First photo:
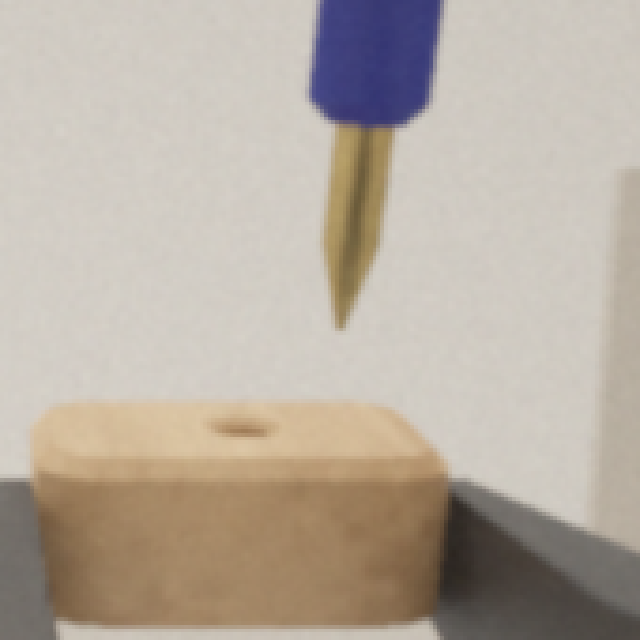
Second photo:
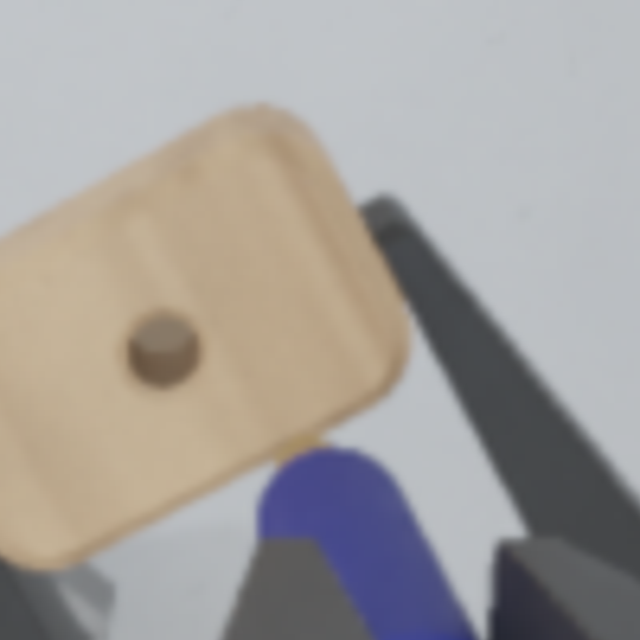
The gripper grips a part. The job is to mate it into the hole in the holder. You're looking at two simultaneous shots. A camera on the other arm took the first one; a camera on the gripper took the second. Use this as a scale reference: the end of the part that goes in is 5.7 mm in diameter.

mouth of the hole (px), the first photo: (243, 426)
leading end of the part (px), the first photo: (339, 331)
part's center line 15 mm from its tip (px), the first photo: (359, 176)
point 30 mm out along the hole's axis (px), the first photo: (259, 136)
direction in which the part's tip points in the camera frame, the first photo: [-0.05, 0.94, 0.33]
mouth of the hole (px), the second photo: (164, 355)
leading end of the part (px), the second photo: (297, 440)
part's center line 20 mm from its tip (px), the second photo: (327, 512)
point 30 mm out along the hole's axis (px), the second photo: (171, 452)
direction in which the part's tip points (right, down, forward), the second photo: [0.01, -0.36, 0.93]
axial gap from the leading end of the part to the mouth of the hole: 12.0 mm
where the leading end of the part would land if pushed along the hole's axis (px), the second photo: (288, 402)
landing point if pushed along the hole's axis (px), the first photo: (331, 449)
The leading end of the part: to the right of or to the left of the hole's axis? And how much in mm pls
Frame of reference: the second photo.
10.9 mm right
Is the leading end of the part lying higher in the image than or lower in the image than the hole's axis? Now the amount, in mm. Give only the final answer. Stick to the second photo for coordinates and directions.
4.0 mm lower
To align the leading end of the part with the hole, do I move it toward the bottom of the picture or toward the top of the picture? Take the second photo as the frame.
up
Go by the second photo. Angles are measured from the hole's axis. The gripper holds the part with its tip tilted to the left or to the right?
The tip is tilted to the left.
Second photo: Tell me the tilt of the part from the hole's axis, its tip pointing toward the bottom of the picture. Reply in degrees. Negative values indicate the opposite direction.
0
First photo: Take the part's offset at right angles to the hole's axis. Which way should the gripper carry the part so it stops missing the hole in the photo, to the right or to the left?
It should carry it to the left.
